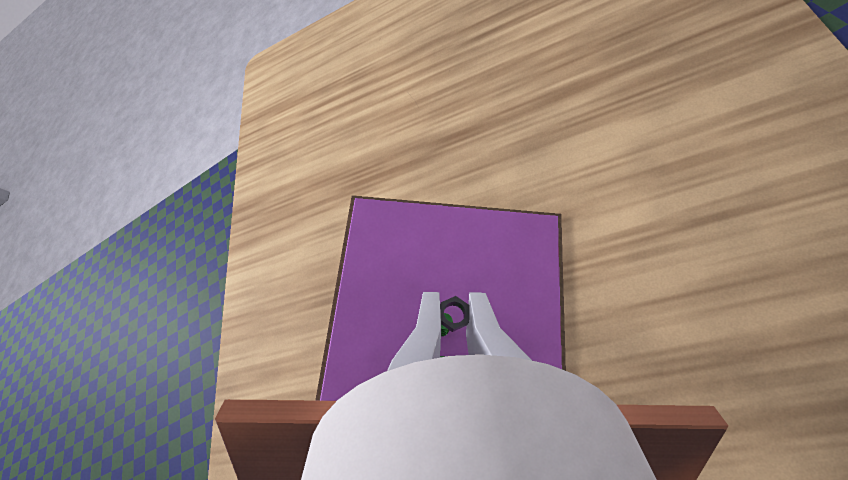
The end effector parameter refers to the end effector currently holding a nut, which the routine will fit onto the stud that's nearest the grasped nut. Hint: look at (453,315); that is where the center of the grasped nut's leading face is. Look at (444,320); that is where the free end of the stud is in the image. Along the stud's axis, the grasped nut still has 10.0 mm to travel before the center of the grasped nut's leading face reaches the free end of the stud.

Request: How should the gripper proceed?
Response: Swing the nut's tail end 3° toward the bottom of the picture, pivoting on its leading end. Move the nut 2.2 mm left. Then push it straight on.
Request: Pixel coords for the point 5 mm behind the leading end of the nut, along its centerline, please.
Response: (454,312)
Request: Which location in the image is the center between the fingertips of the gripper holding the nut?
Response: (453,314)
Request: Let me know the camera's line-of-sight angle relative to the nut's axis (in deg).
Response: 15
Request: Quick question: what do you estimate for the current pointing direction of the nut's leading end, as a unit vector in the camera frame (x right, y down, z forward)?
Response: [-0.02, 0.40, 0.92]
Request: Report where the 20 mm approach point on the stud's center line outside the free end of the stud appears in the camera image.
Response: (448,309)
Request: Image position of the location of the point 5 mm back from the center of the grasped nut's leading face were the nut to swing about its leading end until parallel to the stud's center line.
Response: (454,313)
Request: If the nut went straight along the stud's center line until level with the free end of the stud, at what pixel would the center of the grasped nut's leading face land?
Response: (451,321)
